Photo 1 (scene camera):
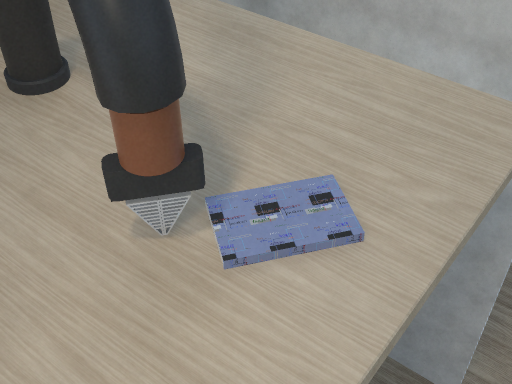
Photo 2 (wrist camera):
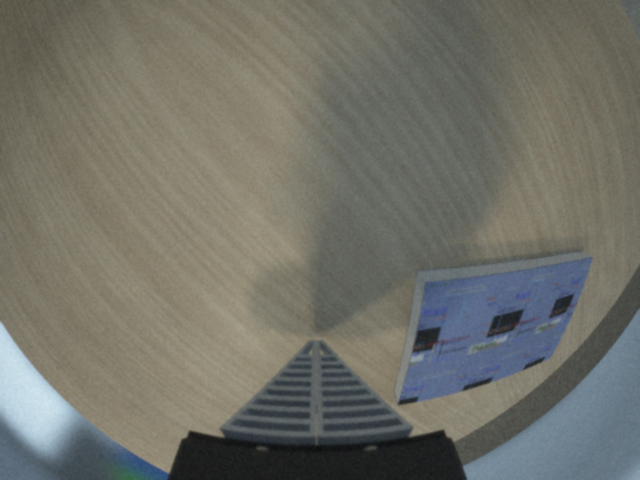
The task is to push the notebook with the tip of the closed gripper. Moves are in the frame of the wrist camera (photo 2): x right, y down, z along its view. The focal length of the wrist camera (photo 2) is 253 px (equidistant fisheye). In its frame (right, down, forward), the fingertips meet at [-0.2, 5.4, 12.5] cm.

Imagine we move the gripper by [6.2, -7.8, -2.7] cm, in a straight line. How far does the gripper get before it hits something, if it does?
All the way

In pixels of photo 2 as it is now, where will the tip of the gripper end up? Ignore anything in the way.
[456, 186]

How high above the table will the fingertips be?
0.6 cm
